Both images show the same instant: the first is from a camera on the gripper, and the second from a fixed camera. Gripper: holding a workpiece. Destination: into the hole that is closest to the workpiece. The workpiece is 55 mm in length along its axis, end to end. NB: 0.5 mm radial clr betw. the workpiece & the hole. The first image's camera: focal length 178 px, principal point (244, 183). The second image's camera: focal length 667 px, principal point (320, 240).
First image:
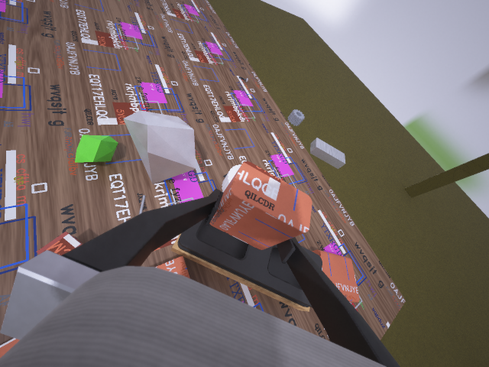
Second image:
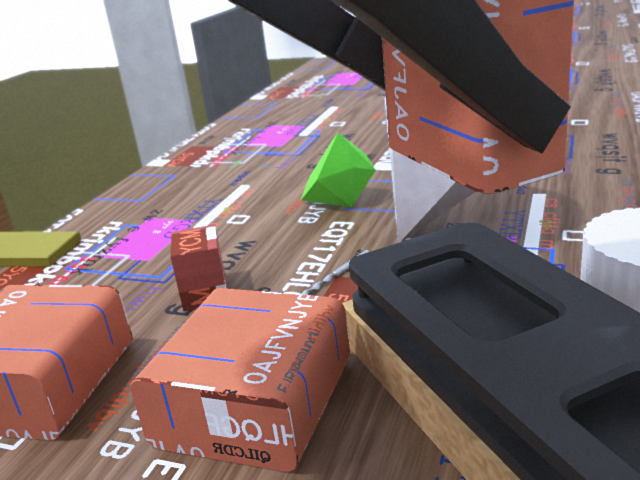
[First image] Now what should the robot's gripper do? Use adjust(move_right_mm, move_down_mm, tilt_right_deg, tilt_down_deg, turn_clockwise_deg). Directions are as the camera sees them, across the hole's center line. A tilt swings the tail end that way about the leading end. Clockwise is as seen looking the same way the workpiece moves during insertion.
adjust(-0.2, -0.3, 0, 0, 0)
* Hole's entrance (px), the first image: (226, 235)
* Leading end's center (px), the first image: (241, 222)
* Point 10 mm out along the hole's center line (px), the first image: (229, 233)
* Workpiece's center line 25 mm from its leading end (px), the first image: (254, 212)
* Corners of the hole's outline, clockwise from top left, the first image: (208, 212), (252, 234), (244, 260), (195, 236)
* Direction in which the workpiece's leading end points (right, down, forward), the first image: [-0.39, 0.48, 0.79]
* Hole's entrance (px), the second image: (471, 286)
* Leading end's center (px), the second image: (469, 157)
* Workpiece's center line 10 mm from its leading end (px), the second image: (469, 124)
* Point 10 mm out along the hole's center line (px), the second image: (471, 258)
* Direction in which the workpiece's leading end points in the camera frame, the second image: [0.11, 0.89, 0.44]
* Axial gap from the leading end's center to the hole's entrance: 43.9 mm
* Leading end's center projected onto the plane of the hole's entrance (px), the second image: (471, 286)
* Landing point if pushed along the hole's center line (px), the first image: (226, 235)
